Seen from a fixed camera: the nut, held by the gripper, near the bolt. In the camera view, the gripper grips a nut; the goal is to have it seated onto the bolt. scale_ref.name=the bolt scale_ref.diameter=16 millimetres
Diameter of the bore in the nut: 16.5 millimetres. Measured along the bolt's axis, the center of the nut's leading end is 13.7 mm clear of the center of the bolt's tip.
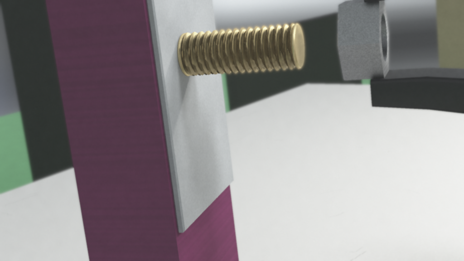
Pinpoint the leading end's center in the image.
(344, 40)
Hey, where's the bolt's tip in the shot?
(299, 45)
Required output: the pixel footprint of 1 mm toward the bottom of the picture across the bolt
3.0
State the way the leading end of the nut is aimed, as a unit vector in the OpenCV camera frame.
[-0.95, 0.03, 0.32]
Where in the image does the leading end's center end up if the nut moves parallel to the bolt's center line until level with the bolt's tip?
(305, 43)
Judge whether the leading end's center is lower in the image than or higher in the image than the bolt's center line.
Higher
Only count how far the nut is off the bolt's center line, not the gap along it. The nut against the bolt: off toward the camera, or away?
away
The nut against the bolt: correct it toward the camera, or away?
toward the camera
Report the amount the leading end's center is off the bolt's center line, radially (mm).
9 mm
